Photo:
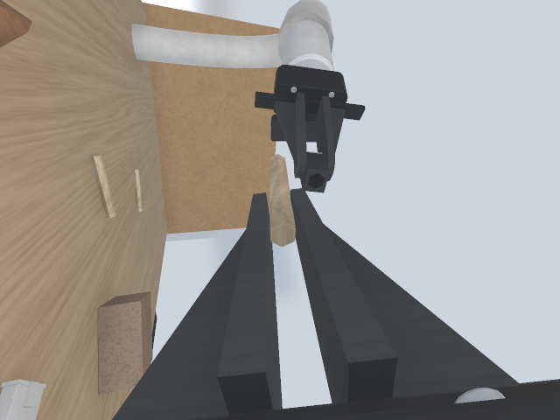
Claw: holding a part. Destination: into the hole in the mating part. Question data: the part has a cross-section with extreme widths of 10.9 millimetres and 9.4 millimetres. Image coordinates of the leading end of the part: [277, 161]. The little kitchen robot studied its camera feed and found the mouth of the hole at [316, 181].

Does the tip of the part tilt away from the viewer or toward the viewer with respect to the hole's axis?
Away

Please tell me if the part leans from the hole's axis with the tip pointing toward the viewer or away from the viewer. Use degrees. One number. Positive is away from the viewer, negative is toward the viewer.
4

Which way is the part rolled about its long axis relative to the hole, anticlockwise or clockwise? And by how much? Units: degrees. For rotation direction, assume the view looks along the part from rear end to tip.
Anticlockwise, 6 degrees

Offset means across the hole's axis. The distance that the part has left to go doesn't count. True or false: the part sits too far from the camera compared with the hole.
False

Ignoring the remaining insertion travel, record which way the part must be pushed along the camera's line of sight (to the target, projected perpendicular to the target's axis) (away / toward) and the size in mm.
Away, 24.4 mm

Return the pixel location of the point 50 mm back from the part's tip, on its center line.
[280, 199]

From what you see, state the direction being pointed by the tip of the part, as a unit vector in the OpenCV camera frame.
[-0.01, -0.52, 0.86]

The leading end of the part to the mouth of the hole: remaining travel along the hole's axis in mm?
7.5 mm

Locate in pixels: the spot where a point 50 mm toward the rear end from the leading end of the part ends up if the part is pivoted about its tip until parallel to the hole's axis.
[280, 206]

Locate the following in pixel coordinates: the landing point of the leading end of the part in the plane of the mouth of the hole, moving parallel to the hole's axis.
[277, 157]

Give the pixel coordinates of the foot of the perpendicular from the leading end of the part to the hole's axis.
[317, 186]
